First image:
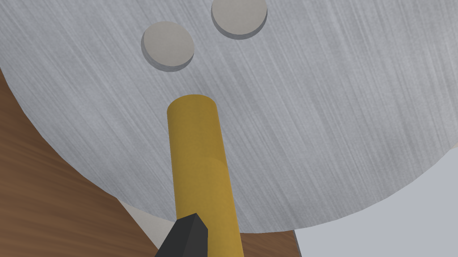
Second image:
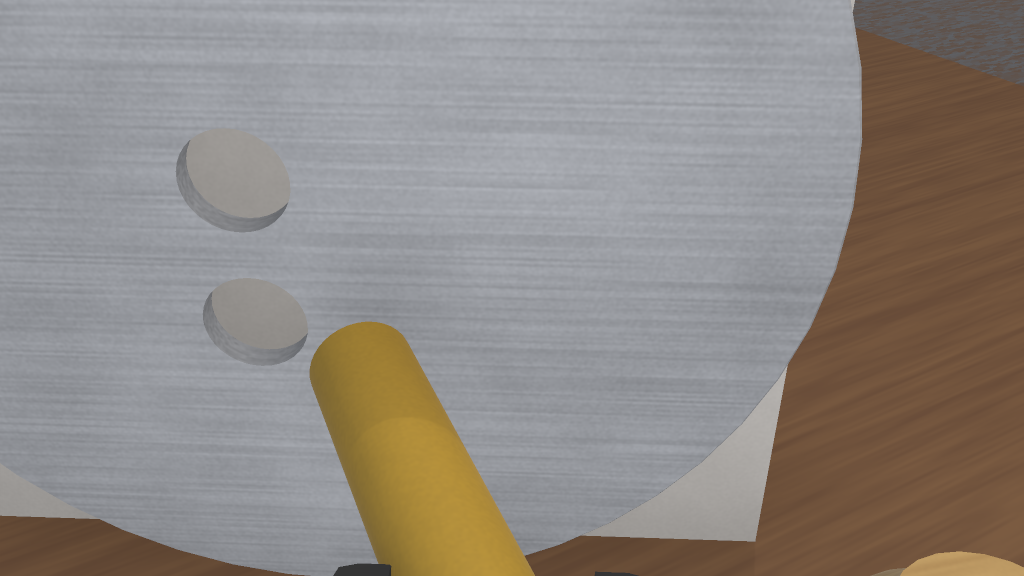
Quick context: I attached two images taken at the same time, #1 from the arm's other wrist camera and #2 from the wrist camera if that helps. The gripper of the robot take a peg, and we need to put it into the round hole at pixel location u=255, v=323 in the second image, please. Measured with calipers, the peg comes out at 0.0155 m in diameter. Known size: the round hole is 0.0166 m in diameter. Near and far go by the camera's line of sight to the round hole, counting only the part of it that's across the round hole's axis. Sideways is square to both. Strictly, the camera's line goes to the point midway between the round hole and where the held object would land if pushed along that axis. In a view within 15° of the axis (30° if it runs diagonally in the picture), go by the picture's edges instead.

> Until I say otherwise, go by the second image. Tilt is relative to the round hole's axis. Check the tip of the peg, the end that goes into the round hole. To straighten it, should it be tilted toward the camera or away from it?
Toward the camera
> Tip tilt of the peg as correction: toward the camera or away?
As correction, the tip should be tilted 10° toward the camera.
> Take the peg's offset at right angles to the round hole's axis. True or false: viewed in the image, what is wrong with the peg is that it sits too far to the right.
True
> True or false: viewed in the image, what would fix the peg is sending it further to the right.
False
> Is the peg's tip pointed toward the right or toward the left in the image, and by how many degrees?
Toward the left, 22°
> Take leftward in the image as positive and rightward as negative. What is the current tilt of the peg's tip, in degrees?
22°
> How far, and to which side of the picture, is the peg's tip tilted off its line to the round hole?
22° to the left
